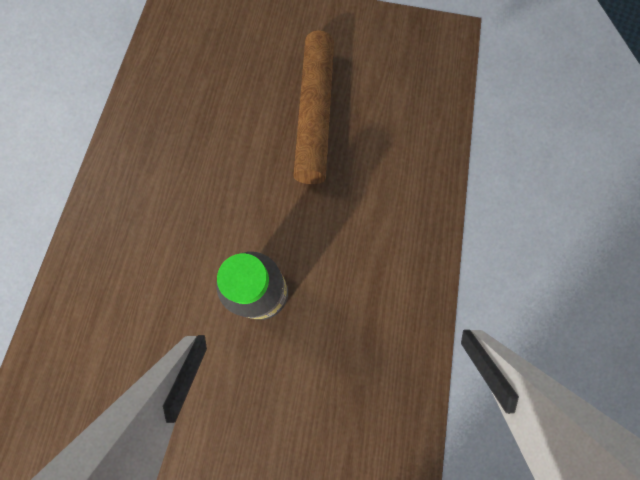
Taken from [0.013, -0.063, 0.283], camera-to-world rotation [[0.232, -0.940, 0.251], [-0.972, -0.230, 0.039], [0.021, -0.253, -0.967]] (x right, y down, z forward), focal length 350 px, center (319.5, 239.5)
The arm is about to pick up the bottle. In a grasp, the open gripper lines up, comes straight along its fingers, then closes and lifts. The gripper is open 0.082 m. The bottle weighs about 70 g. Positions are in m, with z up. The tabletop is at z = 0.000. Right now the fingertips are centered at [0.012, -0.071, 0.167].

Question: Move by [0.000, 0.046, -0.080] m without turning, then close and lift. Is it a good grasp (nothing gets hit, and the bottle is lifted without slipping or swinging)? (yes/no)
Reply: no

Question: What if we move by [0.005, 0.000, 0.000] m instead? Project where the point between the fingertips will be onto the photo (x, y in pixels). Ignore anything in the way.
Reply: [338, 323]

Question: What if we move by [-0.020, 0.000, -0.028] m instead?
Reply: [319, 389]

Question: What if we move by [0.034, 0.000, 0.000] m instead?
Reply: [356, 239]

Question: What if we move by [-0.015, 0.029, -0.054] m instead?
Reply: [259, 354]

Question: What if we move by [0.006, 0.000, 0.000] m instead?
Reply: [339, 319]

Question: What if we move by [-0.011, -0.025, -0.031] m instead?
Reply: [385, 380]
